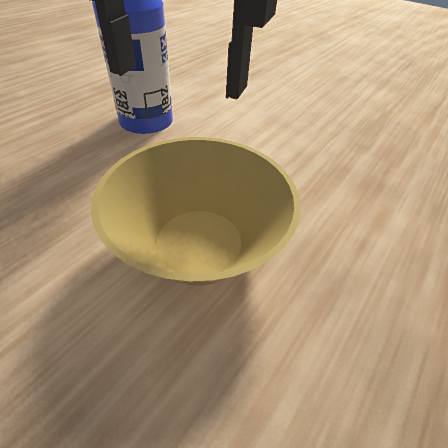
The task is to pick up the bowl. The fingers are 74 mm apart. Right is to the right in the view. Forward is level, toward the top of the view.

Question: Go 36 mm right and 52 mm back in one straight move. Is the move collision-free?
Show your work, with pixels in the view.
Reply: Path of the gripper's tip: [177, 81] to [233, 124]
Height above the table: 72 mm to 72 mm
Nothing is in the way.
Answer: Yes.
